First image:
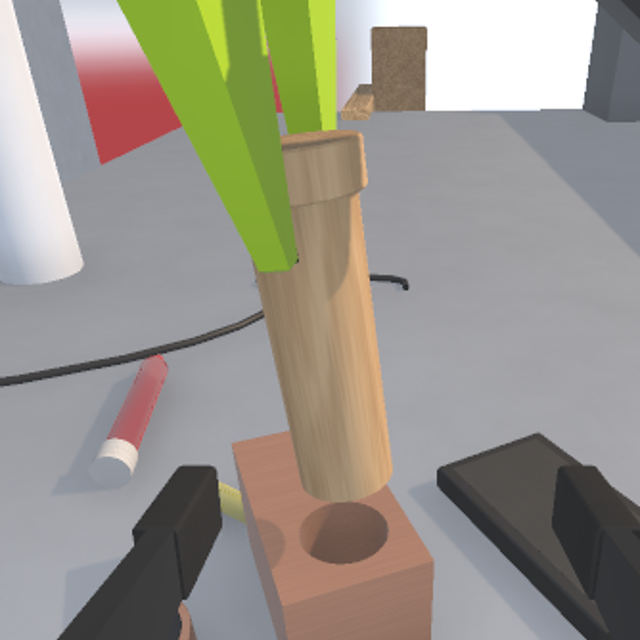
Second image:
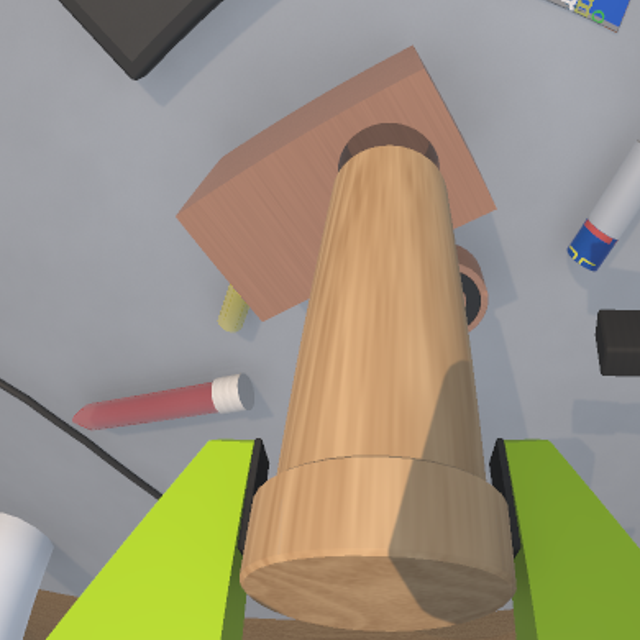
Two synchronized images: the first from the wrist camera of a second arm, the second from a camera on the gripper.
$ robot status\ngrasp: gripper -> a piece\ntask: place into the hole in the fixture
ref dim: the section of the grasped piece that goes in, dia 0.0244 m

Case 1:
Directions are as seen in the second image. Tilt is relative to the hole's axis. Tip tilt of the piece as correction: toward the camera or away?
As correction, the tip should be tilted 5.6° away from the camera.
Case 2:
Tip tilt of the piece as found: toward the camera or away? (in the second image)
As found, the tip is tilted 5.6° toward the camera.
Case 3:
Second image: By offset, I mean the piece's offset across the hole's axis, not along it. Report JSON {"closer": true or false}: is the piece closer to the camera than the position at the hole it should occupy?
{"closer": true}
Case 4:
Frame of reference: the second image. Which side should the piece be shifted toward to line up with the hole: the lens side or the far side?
the far side
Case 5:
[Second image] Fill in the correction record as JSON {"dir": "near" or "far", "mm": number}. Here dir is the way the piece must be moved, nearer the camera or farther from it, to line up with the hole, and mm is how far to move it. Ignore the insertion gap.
{"dir": "far", "mm": 1.9}
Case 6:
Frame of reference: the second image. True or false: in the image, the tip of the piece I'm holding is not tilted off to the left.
True
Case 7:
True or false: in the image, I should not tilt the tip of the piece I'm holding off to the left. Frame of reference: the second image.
False
